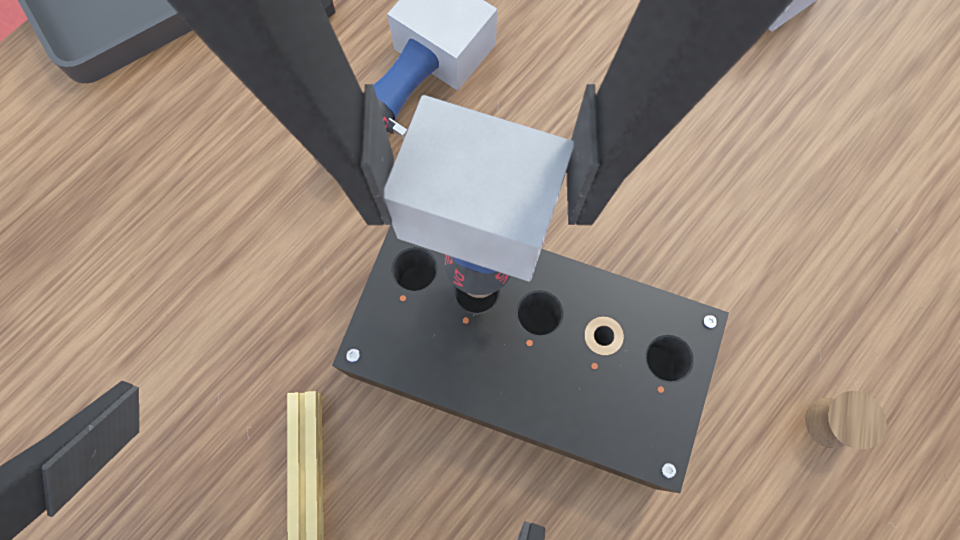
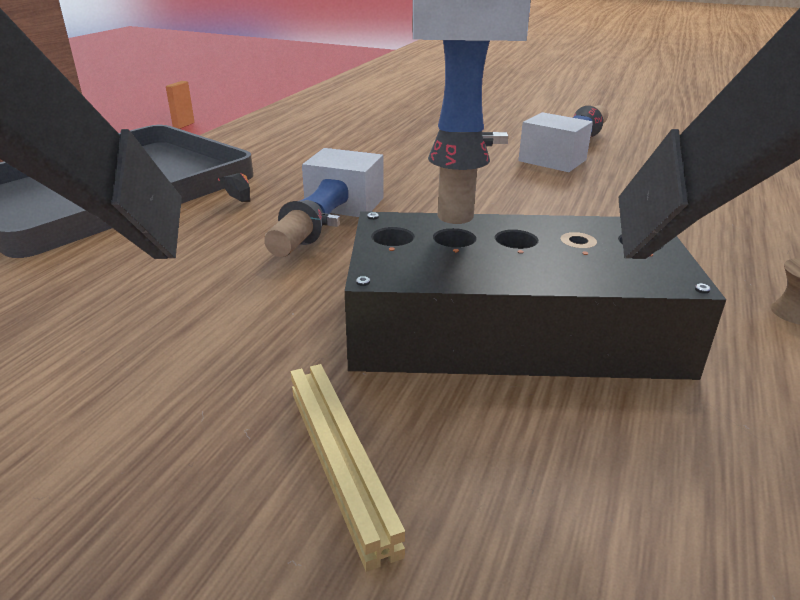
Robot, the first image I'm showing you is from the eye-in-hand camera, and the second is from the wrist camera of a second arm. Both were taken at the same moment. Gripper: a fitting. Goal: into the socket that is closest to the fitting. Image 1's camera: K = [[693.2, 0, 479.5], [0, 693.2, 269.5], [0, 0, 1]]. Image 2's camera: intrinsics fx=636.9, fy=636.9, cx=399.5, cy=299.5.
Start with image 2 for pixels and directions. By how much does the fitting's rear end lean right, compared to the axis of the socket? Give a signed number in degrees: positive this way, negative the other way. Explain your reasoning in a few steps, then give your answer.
Tip at (455, 216)
50 mm back along its center line: (463, 75)
If it were straight, that would be at (463, 75)
The difference has a component of 0.0 px left
At about 3.09 px/mm, that's 0.0 / 3.09 = 0.0 mm
Its rear end leans asin(0.0 / 50) = 0° that way
Answer: 0

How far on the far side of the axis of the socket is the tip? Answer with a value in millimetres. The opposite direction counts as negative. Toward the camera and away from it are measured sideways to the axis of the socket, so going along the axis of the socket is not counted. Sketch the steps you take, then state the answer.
Image 2: tip at (455, 216), socket at (454, 237)
Image 1: tip at (479, 278), socket at (476, 291)
Let g be the gap along the axis, d the offset away from image 2's camera, and s the offset to the right in image 2
s ≈ -0.1 mm
In image 2 it looks 7.6 mm out along the axis: 0.9 g + 0.44 d = 7.6
In image 1 it looks 4.1 mm out along the axis: 0.24 g + 0.88 d - 0.41 s = 4.1
Solving: g = 7.1 mm, d = 2.7 mm
Answer: 2.7
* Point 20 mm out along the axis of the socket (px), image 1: (476, 276)
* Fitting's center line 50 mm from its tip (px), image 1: (479, 230)
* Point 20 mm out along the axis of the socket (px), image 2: (457, 186)
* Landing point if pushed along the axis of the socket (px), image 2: (454, 234)
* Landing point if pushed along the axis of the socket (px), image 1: (479, 283)

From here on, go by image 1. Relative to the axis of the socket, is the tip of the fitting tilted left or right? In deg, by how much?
0°
